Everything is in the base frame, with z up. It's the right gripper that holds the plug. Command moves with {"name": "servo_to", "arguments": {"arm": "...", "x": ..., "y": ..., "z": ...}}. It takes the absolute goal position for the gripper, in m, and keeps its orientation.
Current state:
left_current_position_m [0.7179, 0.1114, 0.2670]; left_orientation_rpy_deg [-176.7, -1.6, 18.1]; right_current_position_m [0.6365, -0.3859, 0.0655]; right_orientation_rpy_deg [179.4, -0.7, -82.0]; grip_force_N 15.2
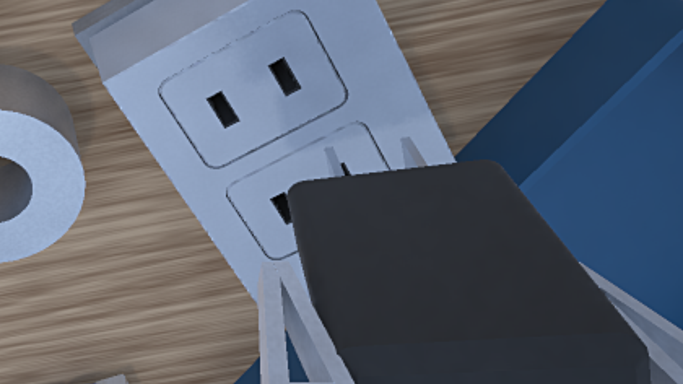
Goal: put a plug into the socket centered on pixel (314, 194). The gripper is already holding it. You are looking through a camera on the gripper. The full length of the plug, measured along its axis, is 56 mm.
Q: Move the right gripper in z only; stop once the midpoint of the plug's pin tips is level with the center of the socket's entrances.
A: {"name": "servo_to", "arguments": {"arm": "right", "x": 0.6365, "y": -0.3859, "z": 0.0571}}

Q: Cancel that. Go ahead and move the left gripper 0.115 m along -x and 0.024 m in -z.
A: {"name": "servo_to", "arguments": {"arm": "left", "x": 0.6029, "y": 0.1114, "z": 0.2430}}
